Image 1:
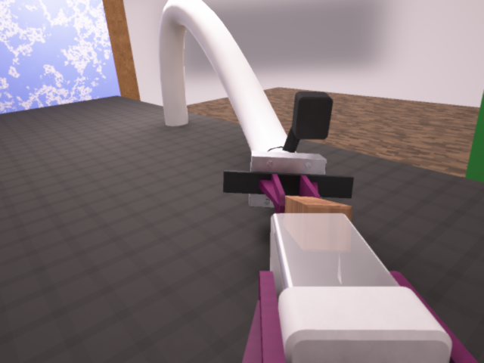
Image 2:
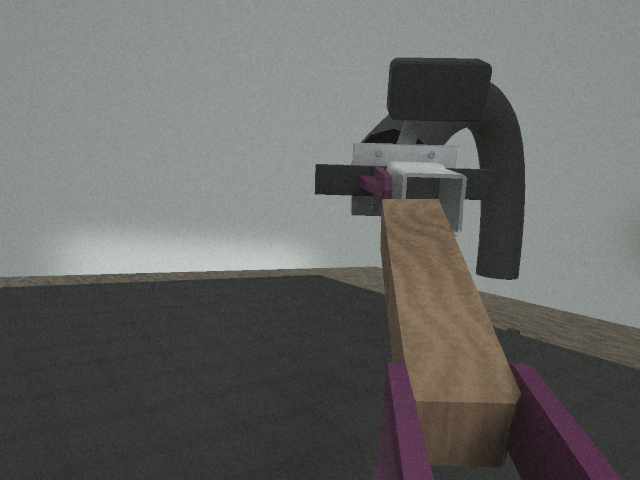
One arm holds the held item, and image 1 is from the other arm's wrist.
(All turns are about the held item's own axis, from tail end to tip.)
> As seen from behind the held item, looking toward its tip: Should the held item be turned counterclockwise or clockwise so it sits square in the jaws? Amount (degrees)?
0°
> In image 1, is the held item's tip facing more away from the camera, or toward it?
toward
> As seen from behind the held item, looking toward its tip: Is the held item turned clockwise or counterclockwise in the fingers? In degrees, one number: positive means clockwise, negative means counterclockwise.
0
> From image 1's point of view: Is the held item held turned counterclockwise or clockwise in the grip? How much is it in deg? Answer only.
0°
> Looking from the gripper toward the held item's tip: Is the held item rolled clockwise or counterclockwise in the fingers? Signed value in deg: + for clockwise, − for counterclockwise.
0
